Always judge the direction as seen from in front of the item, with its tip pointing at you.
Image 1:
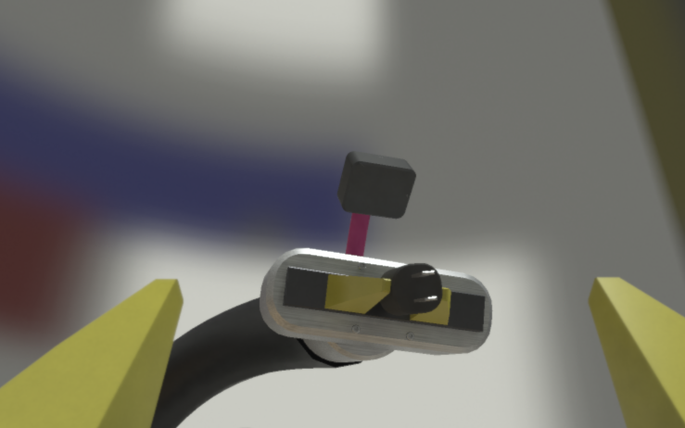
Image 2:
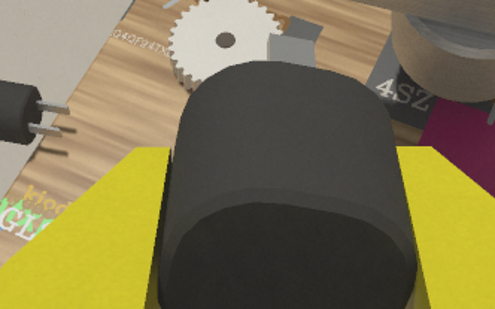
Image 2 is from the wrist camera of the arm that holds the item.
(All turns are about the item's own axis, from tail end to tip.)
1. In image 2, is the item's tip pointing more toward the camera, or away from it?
Away

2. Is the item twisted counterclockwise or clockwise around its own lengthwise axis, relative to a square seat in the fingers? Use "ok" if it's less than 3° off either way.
Counterclockwise

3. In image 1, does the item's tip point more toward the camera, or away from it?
Toward
